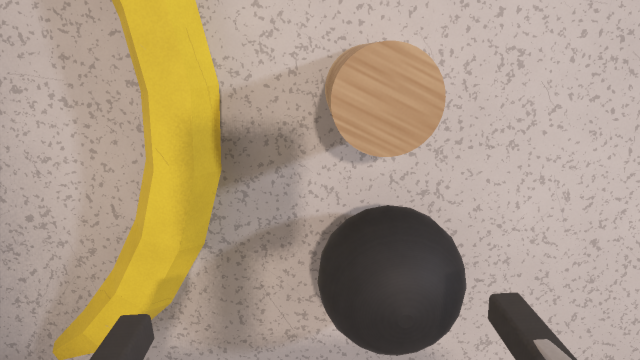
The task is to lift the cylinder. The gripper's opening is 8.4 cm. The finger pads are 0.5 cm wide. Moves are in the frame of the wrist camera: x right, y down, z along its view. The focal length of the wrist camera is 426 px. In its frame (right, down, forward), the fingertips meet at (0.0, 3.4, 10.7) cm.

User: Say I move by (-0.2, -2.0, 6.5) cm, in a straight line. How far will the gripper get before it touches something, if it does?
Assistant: About 3.4 cm
